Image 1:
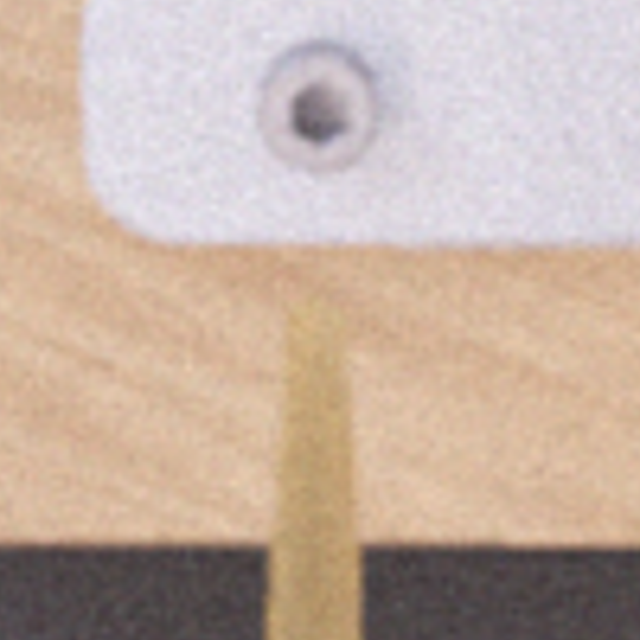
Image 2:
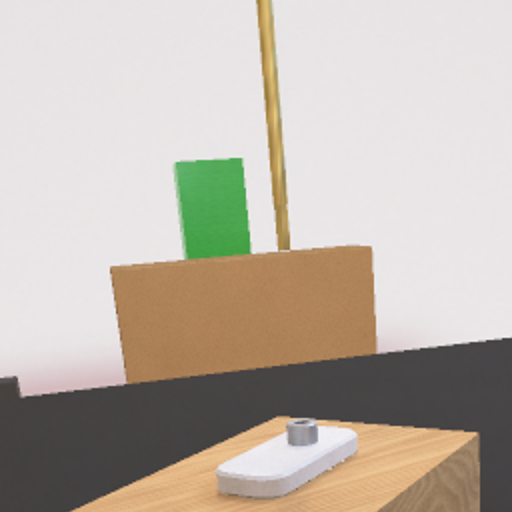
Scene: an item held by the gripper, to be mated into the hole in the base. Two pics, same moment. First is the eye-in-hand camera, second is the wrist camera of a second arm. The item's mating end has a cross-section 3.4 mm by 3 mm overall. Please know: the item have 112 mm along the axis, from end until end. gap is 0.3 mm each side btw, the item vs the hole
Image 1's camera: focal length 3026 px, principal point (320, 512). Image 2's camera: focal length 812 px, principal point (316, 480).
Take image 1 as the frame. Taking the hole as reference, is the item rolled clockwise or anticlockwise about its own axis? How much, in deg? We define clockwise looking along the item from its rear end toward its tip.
Hard to tell from this view: probably between 7° clockwise and 21° anticlockwise. A closer look or another angle would help.
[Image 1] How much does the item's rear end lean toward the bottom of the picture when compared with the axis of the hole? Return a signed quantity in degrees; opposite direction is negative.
0
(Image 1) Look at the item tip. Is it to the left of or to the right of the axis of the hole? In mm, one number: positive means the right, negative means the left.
-0.1
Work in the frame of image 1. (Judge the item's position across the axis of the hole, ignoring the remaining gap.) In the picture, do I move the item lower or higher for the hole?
Move it higher in the picture.
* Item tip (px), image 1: (315, 327)
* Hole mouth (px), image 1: (318, 116)
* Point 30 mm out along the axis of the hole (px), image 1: (318, 246)
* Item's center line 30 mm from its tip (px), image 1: (314, 546)
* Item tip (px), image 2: (284, 249)
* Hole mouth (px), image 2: (301, 421)
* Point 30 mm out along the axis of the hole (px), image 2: (291, 298)
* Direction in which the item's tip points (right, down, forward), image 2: [0.07, 0.94, 0.32]
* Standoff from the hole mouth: 41.1 mm
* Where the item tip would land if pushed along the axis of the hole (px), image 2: (298, 421)
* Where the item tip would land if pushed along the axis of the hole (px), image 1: (316, 132)
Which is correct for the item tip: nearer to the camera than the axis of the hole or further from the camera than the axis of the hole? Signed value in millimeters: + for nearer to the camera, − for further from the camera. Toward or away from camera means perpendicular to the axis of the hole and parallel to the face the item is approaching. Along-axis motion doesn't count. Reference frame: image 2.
-0.6
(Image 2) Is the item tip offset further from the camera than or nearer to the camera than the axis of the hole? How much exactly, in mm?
Further, 0.6 mm
